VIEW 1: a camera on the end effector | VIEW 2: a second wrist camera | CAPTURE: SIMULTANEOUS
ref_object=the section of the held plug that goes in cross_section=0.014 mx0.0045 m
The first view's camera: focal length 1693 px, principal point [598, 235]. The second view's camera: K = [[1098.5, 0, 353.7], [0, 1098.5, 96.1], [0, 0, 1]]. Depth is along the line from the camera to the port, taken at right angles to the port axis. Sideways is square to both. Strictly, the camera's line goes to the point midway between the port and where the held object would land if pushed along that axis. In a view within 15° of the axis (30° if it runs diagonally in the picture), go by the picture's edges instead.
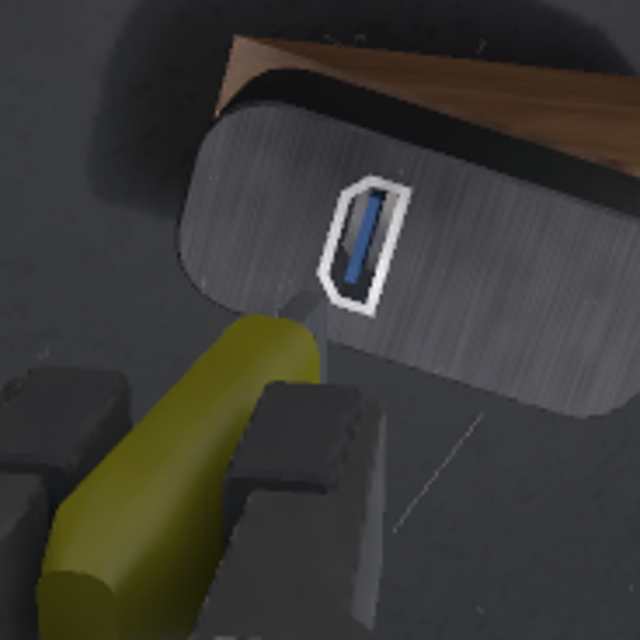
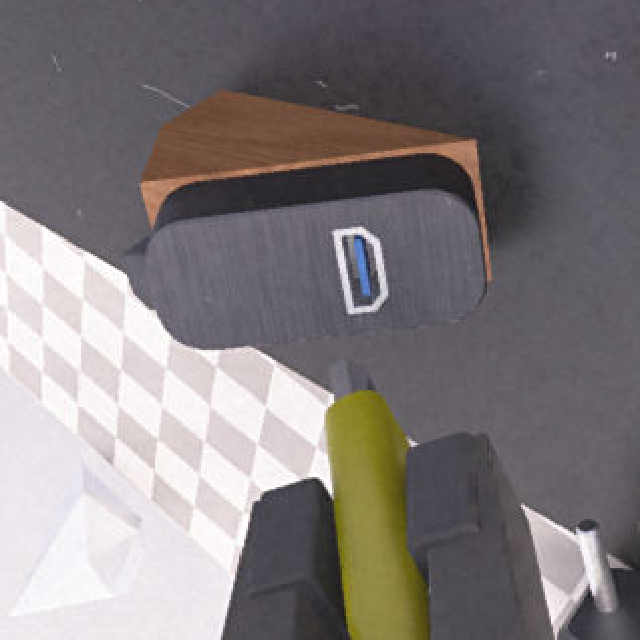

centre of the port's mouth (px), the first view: [360, 243]
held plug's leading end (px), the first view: [305, 354]
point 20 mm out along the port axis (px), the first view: [326, 314]
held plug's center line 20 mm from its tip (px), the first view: [231, 446]
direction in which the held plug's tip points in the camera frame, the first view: [0.17, -0.34, 0.93]
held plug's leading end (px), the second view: [362, 394]
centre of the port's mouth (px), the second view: [362, 270]
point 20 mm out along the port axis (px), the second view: [362, 342]
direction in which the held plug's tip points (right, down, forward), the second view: [-0.10, -0.39, 0.91]
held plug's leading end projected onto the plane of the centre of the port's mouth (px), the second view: [362, 274]
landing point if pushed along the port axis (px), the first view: [363, 237]
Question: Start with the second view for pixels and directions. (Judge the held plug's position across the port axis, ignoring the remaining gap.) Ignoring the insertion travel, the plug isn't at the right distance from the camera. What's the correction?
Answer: Bring it closer to the camera.
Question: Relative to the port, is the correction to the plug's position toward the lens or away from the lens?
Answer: Toward the lens
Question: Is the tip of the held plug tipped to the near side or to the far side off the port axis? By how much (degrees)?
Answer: 1° to the far side
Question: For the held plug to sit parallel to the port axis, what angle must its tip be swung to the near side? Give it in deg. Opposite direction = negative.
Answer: 1
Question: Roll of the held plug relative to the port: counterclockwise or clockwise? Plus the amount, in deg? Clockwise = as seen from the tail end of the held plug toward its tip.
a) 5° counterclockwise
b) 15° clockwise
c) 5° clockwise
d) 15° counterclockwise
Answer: d
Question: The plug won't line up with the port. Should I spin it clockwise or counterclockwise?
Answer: Spin it 15° clockwise.
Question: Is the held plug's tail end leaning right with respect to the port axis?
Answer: yes
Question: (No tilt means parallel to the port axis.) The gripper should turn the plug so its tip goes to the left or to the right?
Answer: So the tip goes to the right.
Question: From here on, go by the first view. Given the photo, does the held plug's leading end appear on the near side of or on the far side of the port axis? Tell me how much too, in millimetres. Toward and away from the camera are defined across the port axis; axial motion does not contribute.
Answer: 0.8 mm to the near side
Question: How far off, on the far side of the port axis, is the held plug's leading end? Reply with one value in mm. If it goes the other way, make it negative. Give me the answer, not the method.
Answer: -0.8
